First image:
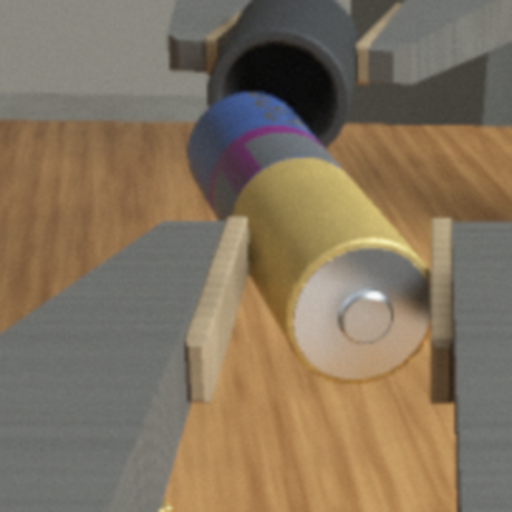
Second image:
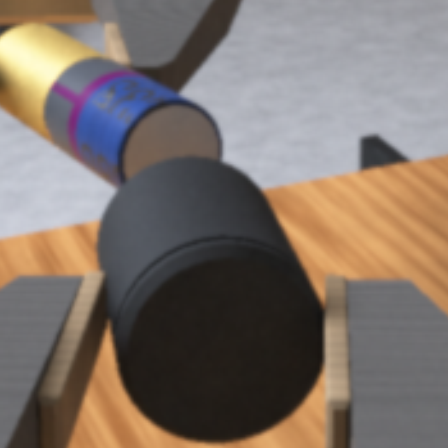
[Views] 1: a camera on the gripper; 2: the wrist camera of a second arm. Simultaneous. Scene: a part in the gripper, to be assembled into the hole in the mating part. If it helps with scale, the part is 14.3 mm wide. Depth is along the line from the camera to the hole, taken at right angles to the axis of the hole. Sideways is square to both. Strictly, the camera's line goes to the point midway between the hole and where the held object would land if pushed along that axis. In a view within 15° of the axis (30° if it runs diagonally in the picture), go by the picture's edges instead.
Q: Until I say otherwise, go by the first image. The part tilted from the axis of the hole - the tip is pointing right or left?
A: left
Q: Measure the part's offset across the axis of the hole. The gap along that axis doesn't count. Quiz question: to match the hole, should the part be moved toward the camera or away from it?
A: Away from it
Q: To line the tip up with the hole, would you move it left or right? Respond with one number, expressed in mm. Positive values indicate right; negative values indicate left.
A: 1.7
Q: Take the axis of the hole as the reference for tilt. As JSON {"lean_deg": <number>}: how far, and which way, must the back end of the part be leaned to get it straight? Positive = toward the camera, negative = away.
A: {"lean_deg": -7}
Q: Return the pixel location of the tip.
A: (245, 149)
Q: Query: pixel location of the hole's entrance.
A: (277, 98)
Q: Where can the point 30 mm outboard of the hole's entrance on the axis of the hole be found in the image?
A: (253, 170)
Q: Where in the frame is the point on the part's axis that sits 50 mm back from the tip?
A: (363, 314)
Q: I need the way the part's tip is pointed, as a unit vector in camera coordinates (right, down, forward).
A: [-0.32, -0.31, 0.90]
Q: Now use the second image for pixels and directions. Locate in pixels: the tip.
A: (172, 156)
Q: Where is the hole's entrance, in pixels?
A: (187, 242)
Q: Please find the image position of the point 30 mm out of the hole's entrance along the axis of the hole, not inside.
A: (160, 162)
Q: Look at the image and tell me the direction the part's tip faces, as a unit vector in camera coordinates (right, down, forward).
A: [0.51, 0.25, -0.82]
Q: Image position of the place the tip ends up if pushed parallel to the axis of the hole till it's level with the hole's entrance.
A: (198, 228)
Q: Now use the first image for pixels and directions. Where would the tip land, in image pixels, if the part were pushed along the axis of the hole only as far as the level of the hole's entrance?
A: (268, 87)
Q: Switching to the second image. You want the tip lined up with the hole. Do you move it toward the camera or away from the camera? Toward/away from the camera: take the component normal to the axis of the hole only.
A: away
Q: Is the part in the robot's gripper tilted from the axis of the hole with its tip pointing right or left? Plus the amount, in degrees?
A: right, 18°
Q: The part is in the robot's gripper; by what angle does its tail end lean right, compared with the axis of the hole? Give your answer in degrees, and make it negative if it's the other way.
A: -18
